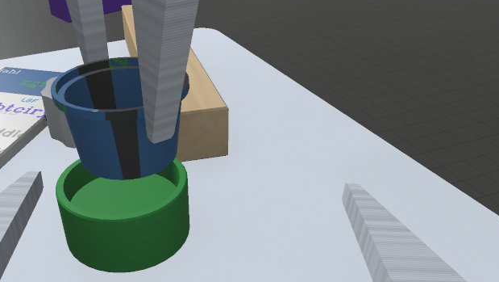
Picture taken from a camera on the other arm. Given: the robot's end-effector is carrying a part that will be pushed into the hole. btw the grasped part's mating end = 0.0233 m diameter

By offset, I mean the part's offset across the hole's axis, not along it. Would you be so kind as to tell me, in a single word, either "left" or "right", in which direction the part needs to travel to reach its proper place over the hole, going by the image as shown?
left
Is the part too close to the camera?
No.
